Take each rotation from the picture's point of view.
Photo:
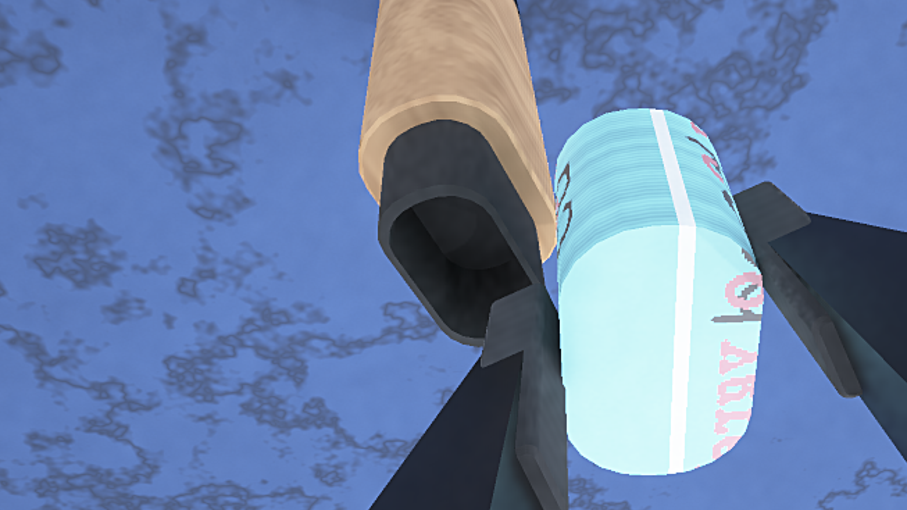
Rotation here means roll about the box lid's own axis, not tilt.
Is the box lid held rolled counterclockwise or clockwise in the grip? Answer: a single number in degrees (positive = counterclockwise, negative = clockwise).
-21
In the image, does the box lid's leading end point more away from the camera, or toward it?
away
